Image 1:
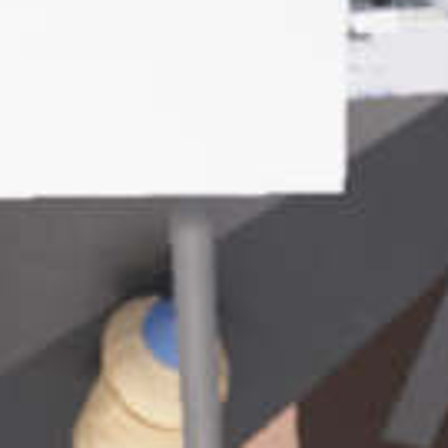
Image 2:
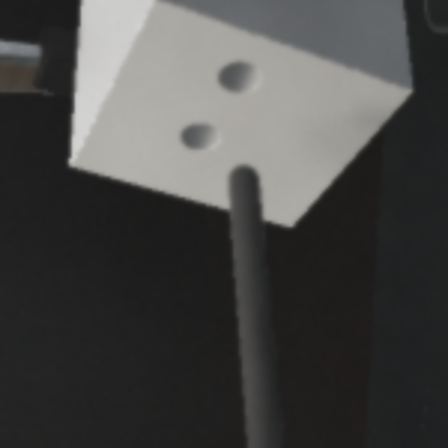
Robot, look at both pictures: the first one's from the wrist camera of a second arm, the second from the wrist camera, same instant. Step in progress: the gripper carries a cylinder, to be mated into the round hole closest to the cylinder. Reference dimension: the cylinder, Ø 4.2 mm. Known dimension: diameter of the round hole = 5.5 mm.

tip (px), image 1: (190, 206)
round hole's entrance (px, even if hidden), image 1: (228, 105)
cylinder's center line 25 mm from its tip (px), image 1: (201, 423)
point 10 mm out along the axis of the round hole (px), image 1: (227, 200)
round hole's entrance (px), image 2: (239, 78)
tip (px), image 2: (242, 168)
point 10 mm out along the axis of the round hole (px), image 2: (240, 138)
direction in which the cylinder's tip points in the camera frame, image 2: [-0.06, -0.90, 0.44]
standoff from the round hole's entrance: 11.7 mm
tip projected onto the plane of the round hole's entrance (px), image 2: (241, 99)
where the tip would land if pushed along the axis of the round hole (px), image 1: (190, 96)

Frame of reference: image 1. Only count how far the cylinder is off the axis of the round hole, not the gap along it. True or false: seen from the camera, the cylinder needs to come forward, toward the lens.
True

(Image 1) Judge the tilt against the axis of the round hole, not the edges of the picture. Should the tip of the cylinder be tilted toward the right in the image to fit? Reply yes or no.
yes

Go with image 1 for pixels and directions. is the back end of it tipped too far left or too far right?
right

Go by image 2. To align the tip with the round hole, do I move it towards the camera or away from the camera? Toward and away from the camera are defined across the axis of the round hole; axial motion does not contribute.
towards

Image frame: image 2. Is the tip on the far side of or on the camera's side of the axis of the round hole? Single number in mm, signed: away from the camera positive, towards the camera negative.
3.9

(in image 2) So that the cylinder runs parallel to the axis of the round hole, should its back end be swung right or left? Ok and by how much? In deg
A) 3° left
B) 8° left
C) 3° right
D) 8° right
A

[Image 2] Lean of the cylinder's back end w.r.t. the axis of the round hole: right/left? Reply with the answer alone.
right
